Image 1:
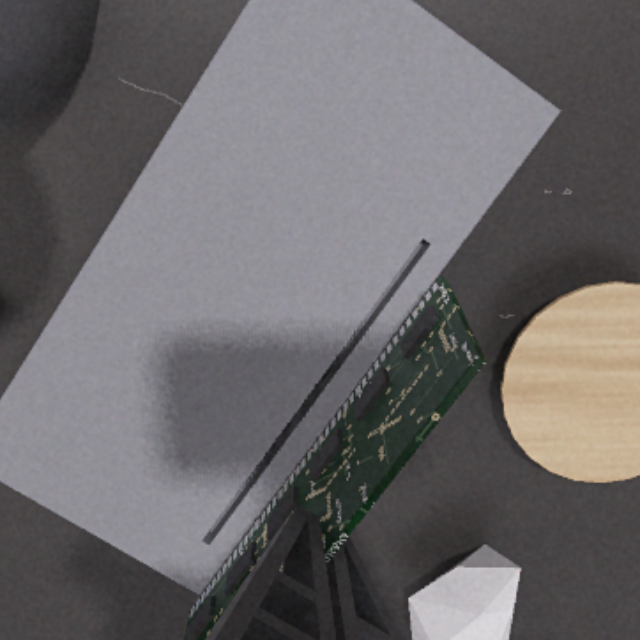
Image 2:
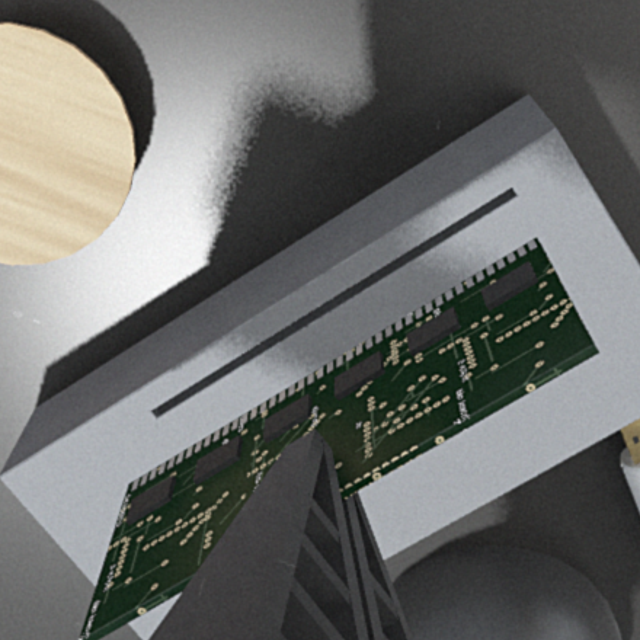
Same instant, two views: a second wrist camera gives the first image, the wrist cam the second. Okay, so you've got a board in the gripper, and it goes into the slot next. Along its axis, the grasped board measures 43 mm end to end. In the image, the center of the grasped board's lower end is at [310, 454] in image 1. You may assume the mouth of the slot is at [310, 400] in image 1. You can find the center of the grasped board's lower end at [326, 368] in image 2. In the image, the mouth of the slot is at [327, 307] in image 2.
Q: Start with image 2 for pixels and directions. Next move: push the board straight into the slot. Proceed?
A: Yes. It's lined up and straight, so slide it straight in.
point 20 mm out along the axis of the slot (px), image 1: [310, 438]
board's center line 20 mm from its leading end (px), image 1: [311, 503]
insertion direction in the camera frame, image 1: [-0.01, -0.34, 0.94]
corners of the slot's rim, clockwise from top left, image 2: [157, 407], [504, 192], [510, 200], [163, 414]
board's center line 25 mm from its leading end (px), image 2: [325, 439]
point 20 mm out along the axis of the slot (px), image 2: [326, 349]
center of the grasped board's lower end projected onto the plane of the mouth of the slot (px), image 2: [326, 307]
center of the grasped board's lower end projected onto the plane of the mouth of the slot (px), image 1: [310, 400]
